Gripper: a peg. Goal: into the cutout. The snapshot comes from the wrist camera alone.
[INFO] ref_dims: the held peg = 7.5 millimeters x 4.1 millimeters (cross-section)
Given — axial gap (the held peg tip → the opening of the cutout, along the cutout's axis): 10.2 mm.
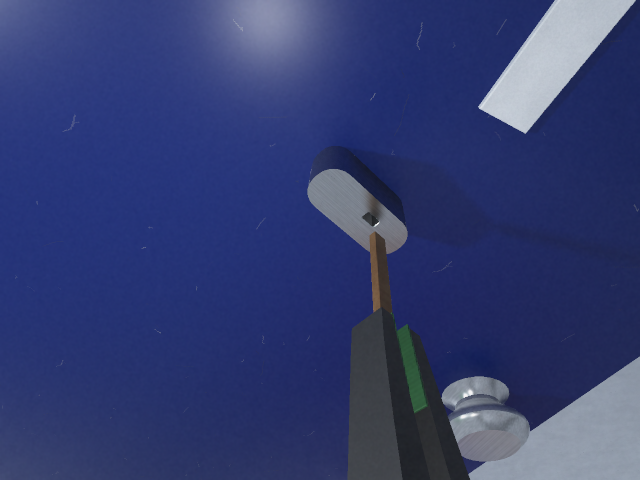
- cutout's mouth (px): (370, 219)
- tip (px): (377, 237)
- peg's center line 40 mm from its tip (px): (381, 294)
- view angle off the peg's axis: 36°
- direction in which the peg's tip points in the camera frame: [0.07, -0.59, 0.80]
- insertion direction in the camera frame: [0.07, -0.59, 0.80]
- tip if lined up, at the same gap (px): (371, 231)
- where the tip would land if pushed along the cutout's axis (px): (376, 225)
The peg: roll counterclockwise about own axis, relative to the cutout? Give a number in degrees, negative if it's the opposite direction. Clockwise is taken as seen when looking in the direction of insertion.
0
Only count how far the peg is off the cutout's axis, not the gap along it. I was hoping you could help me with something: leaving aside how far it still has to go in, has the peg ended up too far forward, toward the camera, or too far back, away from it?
back
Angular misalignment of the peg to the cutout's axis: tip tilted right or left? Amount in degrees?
0°
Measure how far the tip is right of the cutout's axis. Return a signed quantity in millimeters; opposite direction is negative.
2.5
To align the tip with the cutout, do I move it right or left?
left
